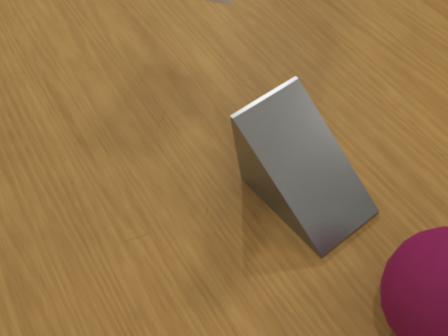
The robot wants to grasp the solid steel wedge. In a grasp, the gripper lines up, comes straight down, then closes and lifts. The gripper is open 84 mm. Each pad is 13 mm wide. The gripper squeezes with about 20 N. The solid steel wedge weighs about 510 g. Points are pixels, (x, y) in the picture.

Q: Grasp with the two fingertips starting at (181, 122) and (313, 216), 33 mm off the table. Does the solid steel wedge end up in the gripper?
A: No.
